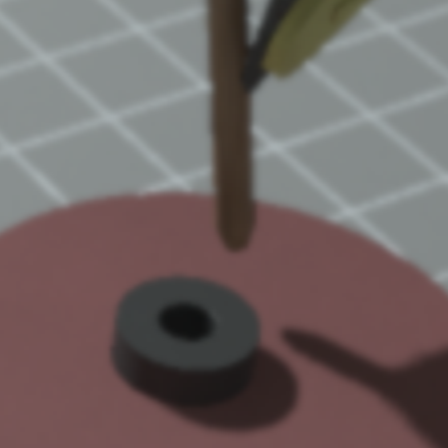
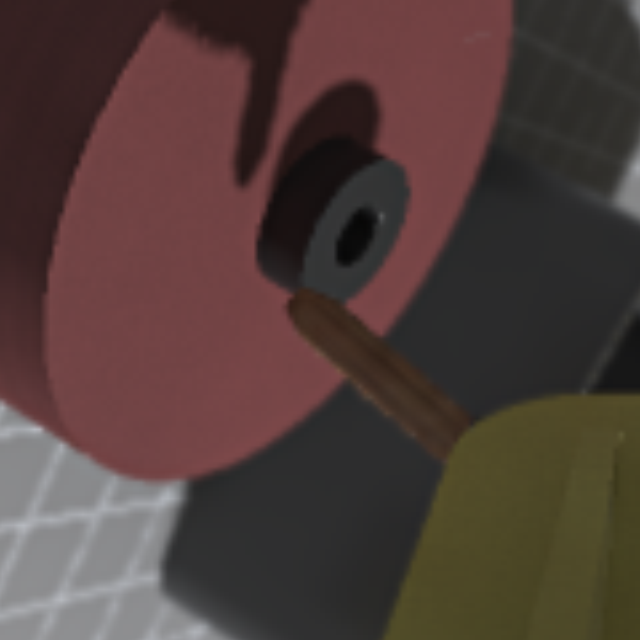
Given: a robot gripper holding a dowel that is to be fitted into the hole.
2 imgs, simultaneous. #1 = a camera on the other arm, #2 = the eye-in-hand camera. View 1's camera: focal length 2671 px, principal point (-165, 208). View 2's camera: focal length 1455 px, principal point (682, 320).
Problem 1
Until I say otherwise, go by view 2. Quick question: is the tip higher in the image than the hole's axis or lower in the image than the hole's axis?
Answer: Lower

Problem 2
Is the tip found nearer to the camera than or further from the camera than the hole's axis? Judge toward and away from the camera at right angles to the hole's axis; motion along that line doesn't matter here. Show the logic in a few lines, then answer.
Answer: View 2: tip at (296, 299), hole at (357, 235)
View 1: tip at (236, 246), hole at (188, 321)
Let g be the gap along the axis, d the offset away from view 2's camera, and s the offset downward in view 2
s ≈ 7.9 mm
In view 2 it looks -1.9 mm out along the axis: 0.89 g + 0.46 d - 0.01 s = -1.9
In view 1 it looks 4.1 mm across the axis (right is positive): -0.88 d - 0.48 s = 4.1
Solving: g = 2.6 mm, d = -9.0 mm
Answer: Nearer

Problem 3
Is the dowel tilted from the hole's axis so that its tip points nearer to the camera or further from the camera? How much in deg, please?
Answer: 5 degrees nearer

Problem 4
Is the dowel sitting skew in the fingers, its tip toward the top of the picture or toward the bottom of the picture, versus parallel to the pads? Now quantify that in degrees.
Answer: 31 degrees up

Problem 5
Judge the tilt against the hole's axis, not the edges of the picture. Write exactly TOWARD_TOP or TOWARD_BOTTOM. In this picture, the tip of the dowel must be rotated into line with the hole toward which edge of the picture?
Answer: TOWARD_BOTTOM

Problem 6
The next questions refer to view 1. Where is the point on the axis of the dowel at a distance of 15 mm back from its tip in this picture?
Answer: (231, 127)

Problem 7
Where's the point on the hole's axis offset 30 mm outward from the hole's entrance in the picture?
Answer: (220, 96)

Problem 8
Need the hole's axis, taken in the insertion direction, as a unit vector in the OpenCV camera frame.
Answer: [-0.03, 0.79, 0.61]

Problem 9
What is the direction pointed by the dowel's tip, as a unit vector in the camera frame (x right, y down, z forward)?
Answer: [0.10, 0.87, 0.48]

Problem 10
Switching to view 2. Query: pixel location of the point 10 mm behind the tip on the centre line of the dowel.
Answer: (377, 370)

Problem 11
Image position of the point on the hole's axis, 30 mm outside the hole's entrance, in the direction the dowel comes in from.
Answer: (621, 382)

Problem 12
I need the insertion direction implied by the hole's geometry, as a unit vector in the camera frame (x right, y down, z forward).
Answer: [-0.85, -0.46, 0.25]

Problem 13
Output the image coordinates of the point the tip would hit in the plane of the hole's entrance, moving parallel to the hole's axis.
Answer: (273, 285)

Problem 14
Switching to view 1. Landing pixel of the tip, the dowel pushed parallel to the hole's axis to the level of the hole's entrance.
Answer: (233, 264)
